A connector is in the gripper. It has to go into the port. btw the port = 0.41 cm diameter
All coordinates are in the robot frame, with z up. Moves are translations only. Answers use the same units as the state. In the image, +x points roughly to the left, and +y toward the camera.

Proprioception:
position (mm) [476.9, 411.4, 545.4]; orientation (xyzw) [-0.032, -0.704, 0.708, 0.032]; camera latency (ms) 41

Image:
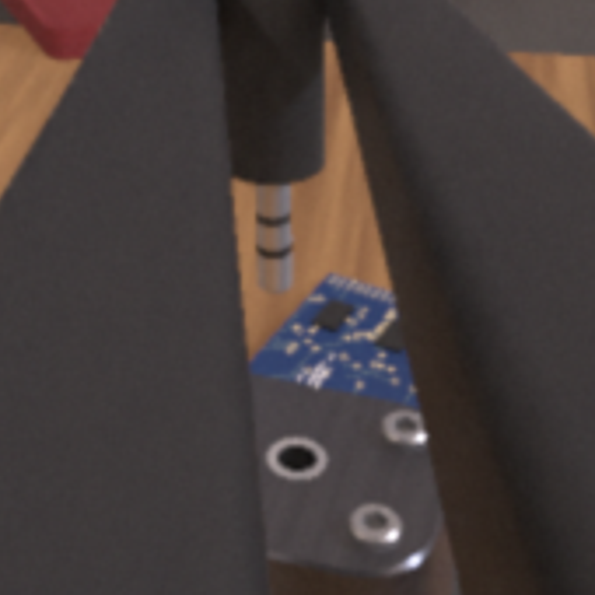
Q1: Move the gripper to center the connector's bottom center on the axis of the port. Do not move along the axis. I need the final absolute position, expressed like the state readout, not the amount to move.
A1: [475.6, 416.2, 545.4]
